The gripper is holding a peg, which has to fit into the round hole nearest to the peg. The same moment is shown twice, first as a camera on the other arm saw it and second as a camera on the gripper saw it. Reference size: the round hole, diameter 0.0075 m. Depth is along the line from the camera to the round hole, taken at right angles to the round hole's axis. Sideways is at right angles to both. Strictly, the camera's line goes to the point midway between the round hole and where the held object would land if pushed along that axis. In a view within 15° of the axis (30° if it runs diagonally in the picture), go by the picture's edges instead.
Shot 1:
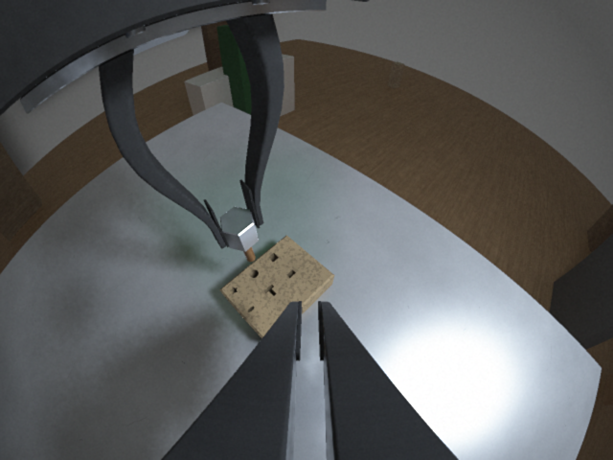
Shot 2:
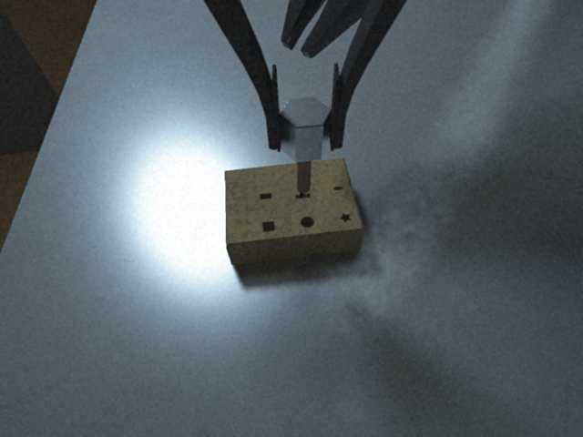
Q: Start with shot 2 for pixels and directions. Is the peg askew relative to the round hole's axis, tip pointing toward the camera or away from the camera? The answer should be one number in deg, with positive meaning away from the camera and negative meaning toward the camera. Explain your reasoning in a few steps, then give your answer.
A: If it were straight, the peg would be seen about 40° from end-on
It's seen about 41° from end-on
Its upper end leans 41 - 40 = 1° away from the camera, so its tip points toward the camera
Answer: -1
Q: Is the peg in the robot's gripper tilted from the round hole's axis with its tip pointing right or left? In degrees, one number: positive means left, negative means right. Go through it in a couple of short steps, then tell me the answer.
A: Tip at (303, 188)
30 mm back along its center line: (304, 141)
If it were straight, that would be at (303, 142)
The difference has a component of 1.4 px right
At about 2.37 px/mm, that's 1.4 / 2.37 = 0.6 mm
Its upper end leans asin(0.6 / 30) = 1° that way, so its tip points left
Answer: 1
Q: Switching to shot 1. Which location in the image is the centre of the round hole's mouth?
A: (254, 273)
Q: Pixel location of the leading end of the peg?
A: (250, 257)
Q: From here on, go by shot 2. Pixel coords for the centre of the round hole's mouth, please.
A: (307, 222)
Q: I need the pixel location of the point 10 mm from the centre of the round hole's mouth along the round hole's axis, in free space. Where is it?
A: (307, 211)
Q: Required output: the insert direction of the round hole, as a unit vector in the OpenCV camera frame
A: [0.03, 0.58, 0.82]
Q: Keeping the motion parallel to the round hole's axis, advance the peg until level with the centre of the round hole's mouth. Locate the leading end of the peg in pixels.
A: (303, 219)
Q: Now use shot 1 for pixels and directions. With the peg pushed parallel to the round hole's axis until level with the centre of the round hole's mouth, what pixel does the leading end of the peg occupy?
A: (257, 273)
